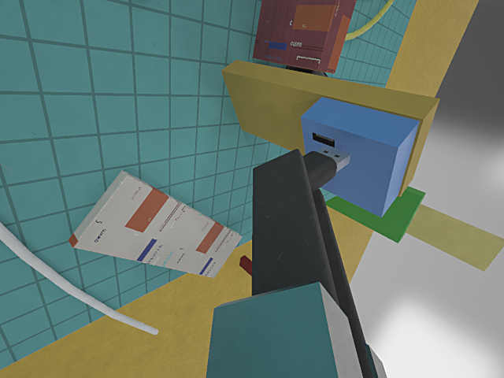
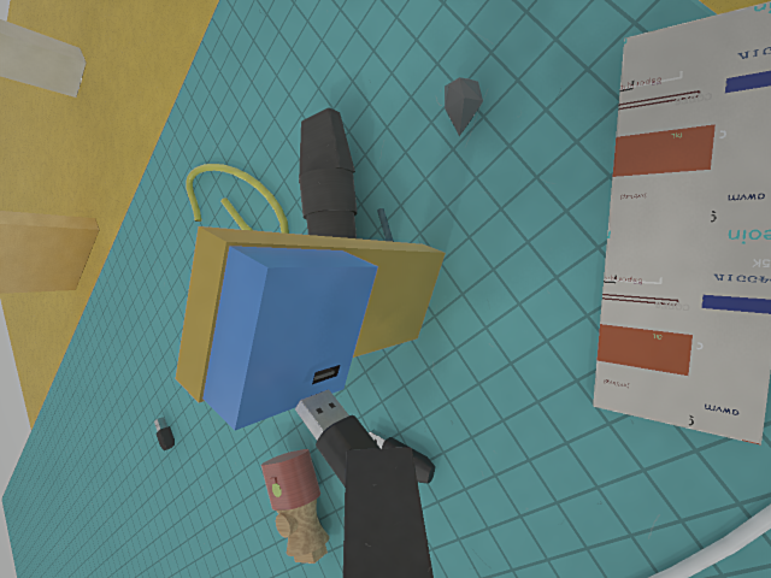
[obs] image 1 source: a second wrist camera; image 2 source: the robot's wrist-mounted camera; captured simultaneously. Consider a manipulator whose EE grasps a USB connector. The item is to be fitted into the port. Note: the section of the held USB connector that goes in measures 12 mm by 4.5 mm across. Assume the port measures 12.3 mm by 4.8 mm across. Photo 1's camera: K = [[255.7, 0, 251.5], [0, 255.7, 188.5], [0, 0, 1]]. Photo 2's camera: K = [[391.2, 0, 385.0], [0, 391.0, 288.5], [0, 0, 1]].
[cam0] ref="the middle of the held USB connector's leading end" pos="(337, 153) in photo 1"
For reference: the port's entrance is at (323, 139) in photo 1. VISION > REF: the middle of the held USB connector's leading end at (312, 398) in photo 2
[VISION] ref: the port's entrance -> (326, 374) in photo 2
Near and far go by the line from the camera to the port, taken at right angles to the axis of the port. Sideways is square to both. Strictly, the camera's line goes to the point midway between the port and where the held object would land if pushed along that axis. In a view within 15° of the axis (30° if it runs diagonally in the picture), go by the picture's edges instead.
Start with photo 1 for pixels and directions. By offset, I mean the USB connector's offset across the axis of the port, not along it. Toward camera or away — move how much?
7.9 mm away from the camera.

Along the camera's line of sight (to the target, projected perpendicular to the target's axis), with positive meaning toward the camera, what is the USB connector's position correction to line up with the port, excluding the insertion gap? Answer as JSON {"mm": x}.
{"mm": -7.9}

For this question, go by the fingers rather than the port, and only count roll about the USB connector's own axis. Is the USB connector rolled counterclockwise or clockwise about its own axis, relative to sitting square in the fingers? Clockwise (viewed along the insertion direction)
clockwise

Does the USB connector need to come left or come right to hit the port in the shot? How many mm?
Left, 9.1 mm

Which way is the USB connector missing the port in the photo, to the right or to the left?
It's missing it to the right.

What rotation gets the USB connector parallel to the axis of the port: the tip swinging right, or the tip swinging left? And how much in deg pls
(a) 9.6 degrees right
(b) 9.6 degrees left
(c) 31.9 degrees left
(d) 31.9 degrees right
b

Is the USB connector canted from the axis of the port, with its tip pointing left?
no

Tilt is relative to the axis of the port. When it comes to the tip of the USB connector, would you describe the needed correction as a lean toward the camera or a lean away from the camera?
Toward

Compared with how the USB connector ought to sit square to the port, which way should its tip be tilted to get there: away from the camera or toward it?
Toward it

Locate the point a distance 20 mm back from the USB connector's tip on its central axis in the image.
(310, 172)

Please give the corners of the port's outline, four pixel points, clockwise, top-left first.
(312, 132), (334, 140), (334, 147), (312, 139)

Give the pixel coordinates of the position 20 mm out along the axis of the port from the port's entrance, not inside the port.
(297, 166)

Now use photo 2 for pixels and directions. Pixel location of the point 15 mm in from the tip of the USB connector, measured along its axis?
(341, 437)

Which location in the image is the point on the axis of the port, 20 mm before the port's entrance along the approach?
(369, 405)

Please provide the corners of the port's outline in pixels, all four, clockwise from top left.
(315, 372), (340, 364), (337, 376), (311, 384)

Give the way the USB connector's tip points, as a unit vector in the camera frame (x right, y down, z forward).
[-0.64, -0.64, 0.42]

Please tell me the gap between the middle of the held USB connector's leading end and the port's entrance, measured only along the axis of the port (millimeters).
6.5 mm

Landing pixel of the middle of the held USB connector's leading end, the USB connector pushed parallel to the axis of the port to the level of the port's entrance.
(298, 388)

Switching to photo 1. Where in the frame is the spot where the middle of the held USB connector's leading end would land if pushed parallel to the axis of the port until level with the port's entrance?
(346, 144)

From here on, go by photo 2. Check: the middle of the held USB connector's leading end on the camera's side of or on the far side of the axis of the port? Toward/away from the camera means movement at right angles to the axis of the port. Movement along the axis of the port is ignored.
camera's side

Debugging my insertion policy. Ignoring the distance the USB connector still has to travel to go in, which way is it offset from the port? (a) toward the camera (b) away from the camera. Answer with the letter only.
a
